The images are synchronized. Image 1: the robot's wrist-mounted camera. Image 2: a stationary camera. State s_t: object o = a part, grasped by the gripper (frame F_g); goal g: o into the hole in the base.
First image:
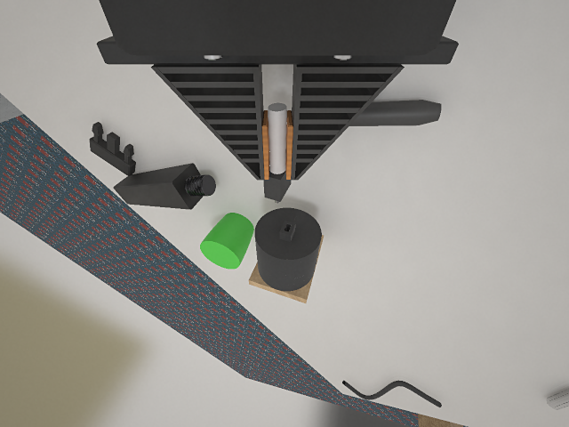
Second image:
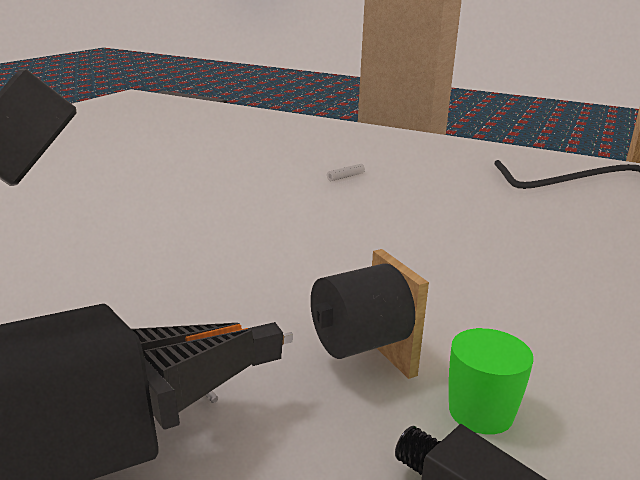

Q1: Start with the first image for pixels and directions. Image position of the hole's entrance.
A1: (287, 227)

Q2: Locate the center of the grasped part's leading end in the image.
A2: (278, 200)

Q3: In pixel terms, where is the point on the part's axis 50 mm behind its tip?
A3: (277, 109)

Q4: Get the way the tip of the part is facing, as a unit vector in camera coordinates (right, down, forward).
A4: [0.01, 0.70, 0.72]

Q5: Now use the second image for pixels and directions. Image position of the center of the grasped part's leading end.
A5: (291, 337)

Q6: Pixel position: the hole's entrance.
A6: (318, 316)

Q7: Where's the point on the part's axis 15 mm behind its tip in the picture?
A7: (262, 344)

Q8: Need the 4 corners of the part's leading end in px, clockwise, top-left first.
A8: (291, 331), (293, 333), (292, 342), (290, 340)

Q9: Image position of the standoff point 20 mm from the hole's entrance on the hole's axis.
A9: (280, 326)

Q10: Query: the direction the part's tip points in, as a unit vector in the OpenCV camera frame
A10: [0.88, -0.15, 0.46]

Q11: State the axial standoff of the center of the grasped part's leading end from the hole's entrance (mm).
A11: 17 mm

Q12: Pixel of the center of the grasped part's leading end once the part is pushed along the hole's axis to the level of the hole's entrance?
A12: (324, 328)

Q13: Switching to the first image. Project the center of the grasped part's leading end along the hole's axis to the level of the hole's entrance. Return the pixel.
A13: (278, 221)

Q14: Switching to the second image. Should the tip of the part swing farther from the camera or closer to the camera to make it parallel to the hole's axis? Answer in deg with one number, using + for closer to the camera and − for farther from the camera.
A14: 1

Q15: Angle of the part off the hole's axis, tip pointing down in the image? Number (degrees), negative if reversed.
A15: 2

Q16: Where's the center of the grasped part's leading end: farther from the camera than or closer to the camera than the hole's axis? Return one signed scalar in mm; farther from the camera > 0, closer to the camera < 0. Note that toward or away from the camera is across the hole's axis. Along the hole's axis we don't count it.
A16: -4

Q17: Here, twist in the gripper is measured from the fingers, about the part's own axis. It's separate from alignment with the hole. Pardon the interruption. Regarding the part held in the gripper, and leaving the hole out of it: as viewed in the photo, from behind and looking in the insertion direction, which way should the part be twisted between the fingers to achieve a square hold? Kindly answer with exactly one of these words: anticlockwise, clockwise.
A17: anticlockwise

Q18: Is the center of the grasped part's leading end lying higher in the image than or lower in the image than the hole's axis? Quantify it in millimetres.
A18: Lower, 6 mm

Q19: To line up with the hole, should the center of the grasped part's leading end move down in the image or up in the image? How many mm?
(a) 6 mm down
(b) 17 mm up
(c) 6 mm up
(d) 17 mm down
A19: c

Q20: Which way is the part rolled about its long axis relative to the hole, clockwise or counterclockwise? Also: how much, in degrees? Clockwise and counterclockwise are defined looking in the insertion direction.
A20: Unclear from this view: probably between 28 deg clockwise and 1 deg counterclockwise. A closer look or another angle would help.
